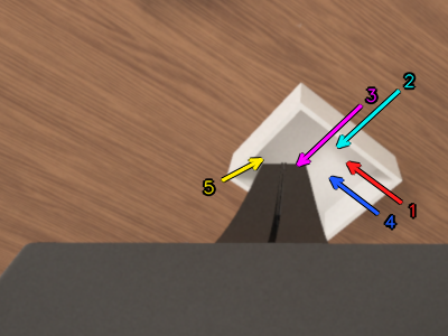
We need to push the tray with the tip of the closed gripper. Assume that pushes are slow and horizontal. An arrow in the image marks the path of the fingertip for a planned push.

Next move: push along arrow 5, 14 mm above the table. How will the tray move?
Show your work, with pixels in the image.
The push goes from [223, 180] to [260, 160].
In the image, it goes mostly right.
The center of mass is at [314, 163].
The push's line passes above the center of mass.
Pushing right, above the center of mass, turns it clockwise.
Answer: It slides, and turns clockwise by about 20° (seen from above).
